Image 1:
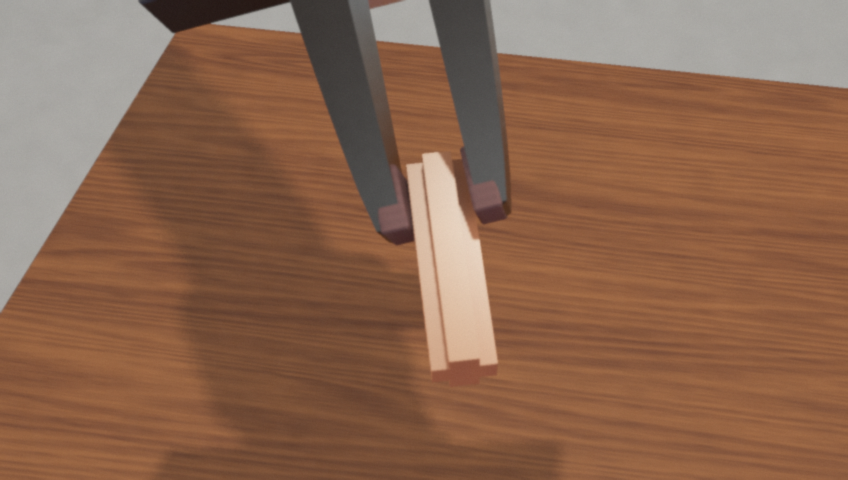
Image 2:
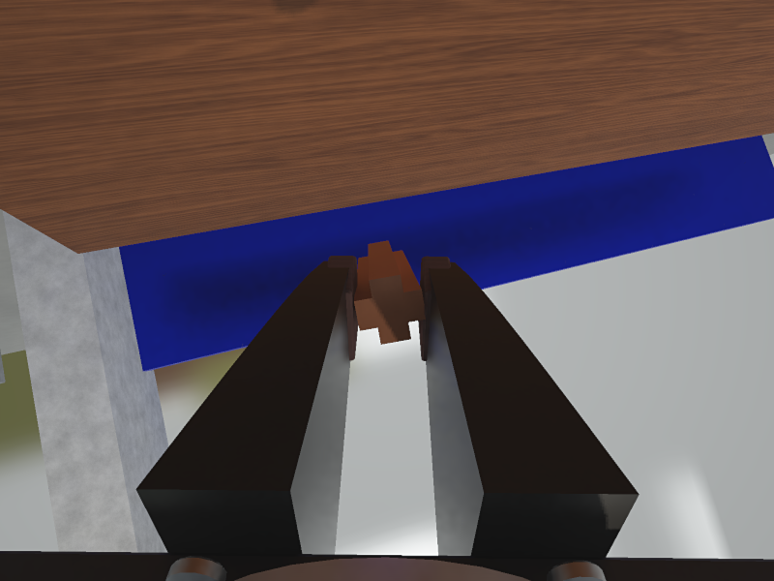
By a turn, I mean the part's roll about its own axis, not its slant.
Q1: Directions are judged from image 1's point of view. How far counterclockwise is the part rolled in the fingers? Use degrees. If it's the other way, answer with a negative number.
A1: -10

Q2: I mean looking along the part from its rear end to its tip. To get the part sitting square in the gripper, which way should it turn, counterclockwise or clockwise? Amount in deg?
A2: clockwise, 10 degrees
